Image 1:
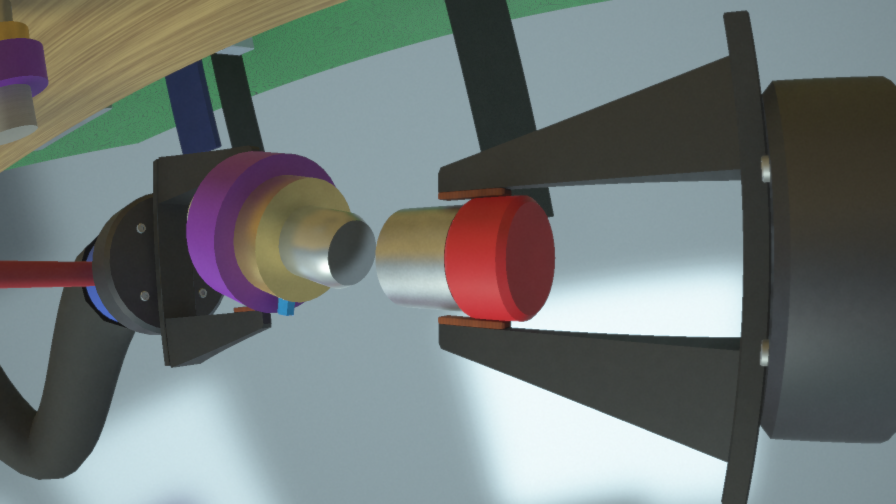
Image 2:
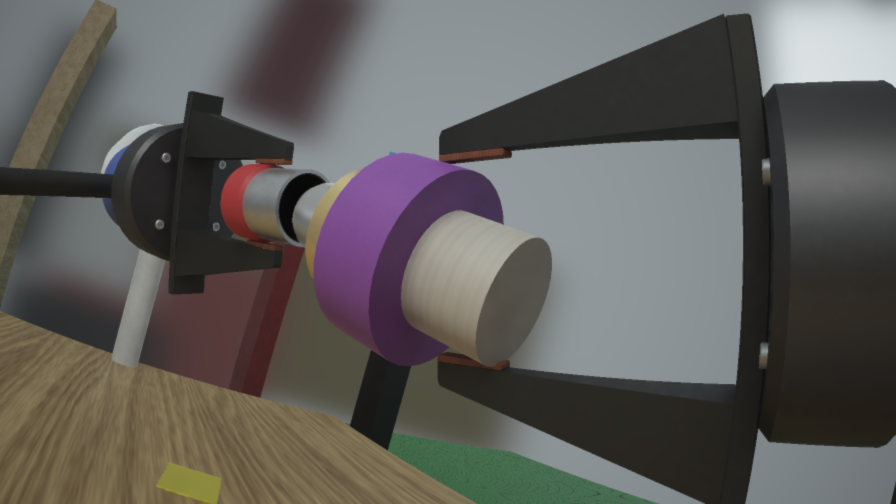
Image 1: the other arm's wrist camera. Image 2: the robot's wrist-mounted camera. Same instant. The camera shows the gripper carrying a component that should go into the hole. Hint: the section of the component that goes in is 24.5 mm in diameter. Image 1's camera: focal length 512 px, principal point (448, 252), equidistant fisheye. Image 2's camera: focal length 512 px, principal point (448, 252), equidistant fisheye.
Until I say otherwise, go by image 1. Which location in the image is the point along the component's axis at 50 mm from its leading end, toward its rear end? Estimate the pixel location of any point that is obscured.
(263, 228)
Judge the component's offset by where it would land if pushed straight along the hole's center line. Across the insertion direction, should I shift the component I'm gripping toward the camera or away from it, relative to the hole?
I should shift it away from the camera.
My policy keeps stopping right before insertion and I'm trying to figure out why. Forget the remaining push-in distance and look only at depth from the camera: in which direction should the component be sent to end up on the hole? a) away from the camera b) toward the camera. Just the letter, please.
a
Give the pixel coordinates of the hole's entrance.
(409, 257)
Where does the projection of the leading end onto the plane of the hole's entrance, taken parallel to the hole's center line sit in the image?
(391, 253)
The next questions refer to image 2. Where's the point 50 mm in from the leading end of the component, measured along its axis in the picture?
(423, 262)
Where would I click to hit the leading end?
(316, 214)
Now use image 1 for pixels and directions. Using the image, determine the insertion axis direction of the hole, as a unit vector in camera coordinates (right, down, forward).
[0.82, 0.00, -0.58]
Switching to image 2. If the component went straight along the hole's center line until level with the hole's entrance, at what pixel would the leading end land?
(289, 210)
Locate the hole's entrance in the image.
(307, 208)
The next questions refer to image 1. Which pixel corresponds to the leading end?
(352, 253)
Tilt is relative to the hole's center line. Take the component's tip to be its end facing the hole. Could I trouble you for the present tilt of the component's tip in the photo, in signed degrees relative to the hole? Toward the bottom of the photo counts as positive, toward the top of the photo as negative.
+11°
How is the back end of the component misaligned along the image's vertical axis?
Tilted up
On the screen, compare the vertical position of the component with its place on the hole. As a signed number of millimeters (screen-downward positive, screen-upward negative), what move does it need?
+1.3 mm
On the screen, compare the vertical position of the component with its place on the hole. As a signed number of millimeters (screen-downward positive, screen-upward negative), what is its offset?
-1.3 mm
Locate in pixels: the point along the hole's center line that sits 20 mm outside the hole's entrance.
(362, 257)
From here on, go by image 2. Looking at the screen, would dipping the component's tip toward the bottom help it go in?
Yes
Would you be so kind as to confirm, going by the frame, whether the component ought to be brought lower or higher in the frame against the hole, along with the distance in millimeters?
Higher, 1.7 mm
